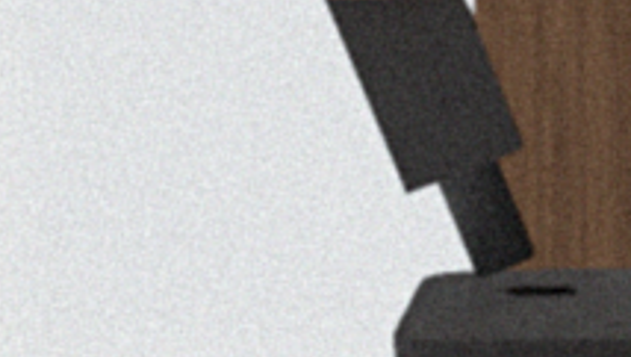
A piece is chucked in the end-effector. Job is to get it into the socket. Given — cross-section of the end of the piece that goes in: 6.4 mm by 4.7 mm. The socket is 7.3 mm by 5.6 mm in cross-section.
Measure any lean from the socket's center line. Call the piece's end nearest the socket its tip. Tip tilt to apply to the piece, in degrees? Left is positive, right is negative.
+21.1°
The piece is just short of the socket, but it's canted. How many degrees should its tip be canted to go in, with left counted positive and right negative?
+21.1°
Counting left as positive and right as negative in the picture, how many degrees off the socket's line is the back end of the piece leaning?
21.1°
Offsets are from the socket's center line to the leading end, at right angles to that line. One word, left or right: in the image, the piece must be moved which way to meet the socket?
right
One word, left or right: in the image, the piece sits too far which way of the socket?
left
